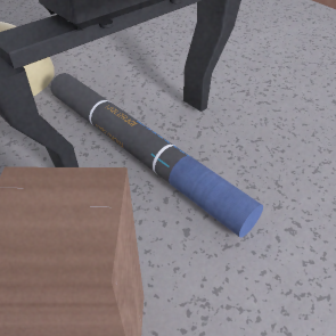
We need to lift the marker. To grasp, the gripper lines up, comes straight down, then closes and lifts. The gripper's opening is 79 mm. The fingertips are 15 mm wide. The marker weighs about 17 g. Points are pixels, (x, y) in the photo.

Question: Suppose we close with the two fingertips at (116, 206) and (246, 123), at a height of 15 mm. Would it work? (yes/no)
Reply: no
